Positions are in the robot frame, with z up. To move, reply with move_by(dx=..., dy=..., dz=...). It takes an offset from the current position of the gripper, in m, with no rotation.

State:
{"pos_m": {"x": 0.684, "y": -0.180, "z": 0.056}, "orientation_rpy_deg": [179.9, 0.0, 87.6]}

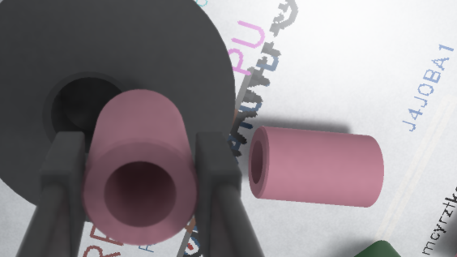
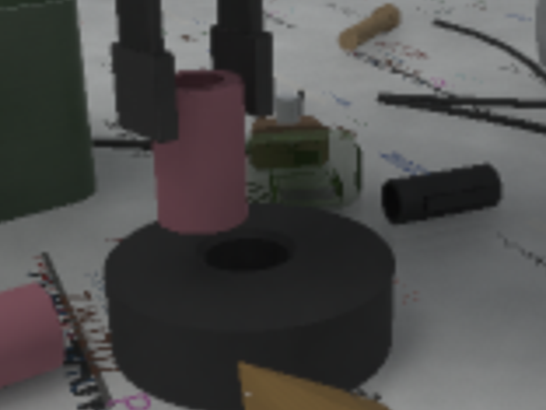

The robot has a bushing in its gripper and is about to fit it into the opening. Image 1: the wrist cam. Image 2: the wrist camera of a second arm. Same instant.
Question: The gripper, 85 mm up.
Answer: move_by(dx=0.000, dy=0.000, dz=0.085)
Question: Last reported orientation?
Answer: [179.9, 0.0, 87.6]
